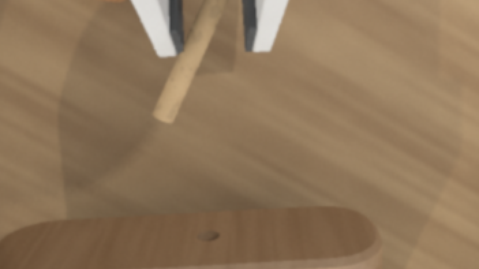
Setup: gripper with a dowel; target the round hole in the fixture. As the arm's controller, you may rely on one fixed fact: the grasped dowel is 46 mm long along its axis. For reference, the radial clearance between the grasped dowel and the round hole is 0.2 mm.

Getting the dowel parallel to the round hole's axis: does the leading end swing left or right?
Right

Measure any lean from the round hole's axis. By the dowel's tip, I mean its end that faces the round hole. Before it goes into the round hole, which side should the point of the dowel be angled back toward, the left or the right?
It should be angled back toward the right.

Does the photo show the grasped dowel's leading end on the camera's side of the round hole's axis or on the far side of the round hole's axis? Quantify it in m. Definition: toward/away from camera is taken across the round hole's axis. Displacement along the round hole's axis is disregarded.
0.0006 m to the camera's side

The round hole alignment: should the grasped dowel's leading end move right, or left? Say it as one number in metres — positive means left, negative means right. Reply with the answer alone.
-0.0087

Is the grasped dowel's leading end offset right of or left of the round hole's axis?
Left
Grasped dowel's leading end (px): (162, 118)
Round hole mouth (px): (208, 235)
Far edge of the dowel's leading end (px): (162, 115)
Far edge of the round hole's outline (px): (207, 230)
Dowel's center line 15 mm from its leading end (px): (190, 57)
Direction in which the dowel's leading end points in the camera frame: [-0.42, 0.90, 0.09]
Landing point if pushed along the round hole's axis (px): (170, 241)
